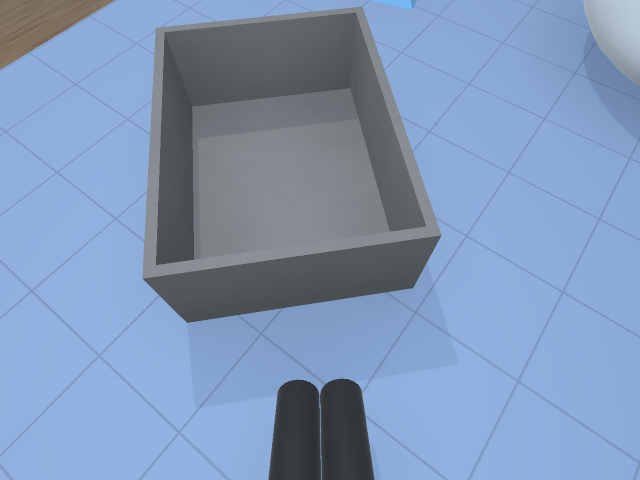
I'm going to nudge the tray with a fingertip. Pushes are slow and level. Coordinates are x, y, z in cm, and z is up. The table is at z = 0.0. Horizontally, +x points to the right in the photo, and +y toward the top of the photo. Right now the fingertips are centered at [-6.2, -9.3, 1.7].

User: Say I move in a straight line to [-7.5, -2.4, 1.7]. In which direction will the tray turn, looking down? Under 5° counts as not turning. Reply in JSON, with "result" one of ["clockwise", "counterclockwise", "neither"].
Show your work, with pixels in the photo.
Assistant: The push goes from [319, 402] to [290, 224].
In the photo, it goes mostly up.
The center of mass is at [281, 162].
The push's line passes through the center of mass.
Pushing up, through the center of mass, slides it with almost no turn.
Answer: {"result": "neither"}
